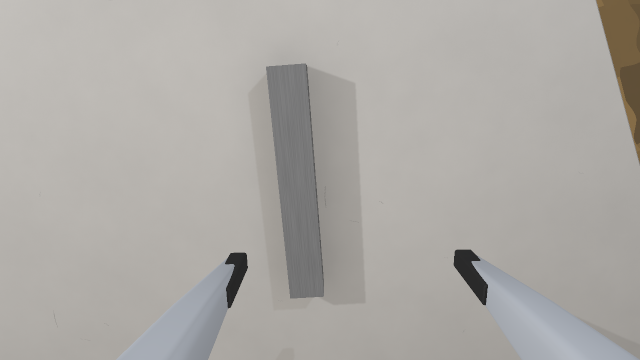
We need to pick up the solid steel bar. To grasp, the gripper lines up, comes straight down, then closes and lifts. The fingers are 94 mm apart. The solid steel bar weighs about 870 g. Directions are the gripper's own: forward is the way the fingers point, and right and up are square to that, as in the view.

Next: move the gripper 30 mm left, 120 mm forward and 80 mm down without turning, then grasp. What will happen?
It swings in the fingers, since they grip too far from its center of mass.

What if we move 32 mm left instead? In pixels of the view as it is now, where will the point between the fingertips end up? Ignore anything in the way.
[279, 260]

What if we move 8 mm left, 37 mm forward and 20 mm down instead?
[330, 261]

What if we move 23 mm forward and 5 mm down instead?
[346, 247]

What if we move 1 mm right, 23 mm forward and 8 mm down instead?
[349, 254]
